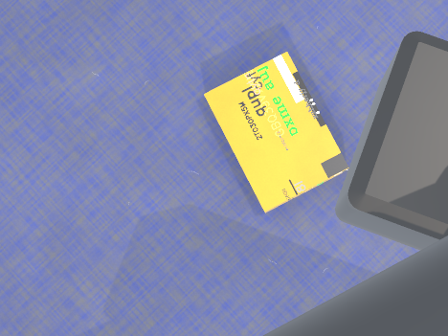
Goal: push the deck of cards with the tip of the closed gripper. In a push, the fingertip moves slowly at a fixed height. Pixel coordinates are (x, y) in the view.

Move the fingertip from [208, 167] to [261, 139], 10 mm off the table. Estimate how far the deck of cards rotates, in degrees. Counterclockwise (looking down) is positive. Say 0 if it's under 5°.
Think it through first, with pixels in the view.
In the view, it goes mostly right.
The center of mass is at [276, 132].
The push's line passes through the center of mass.
Pushing right, through the center of mass, slides it with almost no turn.
Answer: 0
